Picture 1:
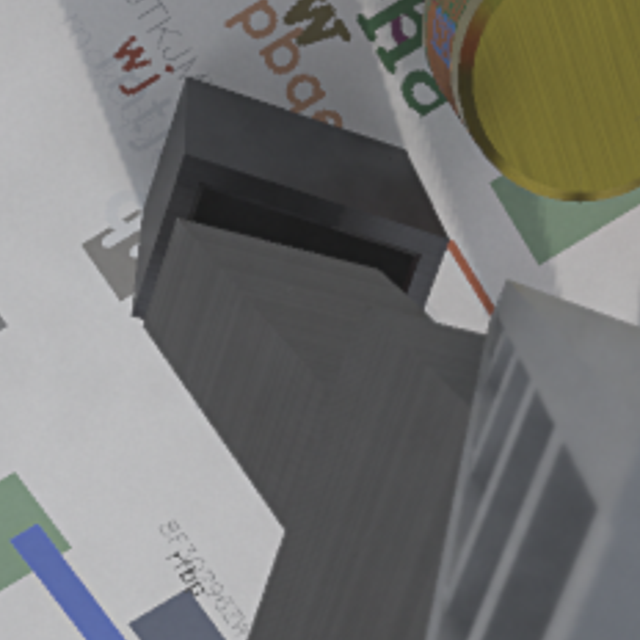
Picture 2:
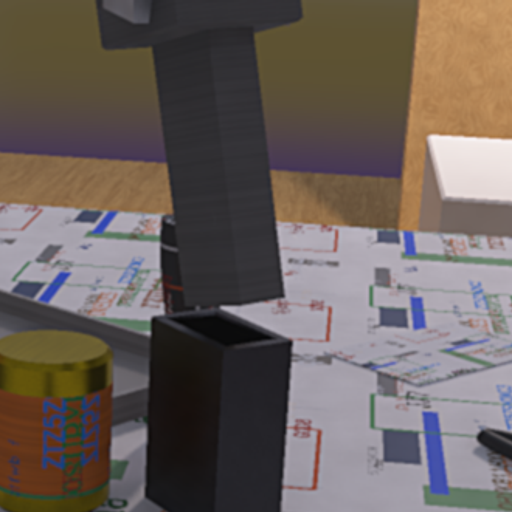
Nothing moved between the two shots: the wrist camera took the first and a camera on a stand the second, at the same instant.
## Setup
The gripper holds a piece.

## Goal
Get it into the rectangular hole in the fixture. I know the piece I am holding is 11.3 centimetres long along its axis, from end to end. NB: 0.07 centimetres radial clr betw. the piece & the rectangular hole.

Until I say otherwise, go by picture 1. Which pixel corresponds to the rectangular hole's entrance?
(291, 277)
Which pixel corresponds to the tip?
(262, 297)
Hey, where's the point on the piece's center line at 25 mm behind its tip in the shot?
(318, 359)
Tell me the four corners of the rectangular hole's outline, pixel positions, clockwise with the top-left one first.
(203, 188), (414, 256), (375, 363), (166, 299)
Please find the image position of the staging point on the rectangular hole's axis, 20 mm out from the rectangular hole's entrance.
(298, 319)
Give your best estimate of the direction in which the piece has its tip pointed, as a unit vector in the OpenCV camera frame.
[-0.37, -0.35, 0.86]
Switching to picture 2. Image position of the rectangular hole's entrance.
(220, 328)
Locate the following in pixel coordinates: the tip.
(234, 302)
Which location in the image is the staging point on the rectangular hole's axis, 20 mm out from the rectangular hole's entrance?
(224, 264)
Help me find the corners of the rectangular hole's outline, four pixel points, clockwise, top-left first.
(168, 318), (214, 311), (274, 338), (227, 345)
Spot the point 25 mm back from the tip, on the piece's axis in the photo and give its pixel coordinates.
(223, 219)
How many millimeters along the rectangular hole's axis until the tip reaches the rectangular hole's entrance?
9.0 mm
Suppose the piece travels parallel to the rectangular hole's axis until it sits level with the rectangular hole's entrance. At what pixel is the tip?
(232, 331)
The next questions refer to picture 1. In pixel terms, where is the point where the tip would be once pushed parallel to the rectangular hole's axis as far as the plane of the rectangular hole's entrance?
(260, 279)
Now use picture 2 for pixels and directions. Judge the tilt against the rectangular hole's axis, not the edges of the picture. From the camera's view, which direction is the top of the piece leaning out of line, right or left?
Left
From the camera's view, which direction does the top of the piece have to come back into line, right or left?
Right
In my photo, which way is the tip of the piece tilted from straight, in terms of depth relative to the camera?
Toward the camera
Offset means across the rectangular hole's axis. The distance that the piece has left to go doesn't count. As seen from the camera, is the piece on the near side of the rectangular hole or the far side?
near
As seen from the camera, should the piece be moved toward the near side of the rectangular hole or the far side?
far
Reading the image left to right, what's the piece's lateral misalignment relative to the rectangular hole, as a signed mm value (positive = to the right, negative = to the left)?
+3.7 mm
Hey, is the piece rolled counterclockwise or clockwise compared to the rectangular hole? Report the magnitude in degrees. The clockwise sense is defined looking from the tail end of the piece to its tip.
0°
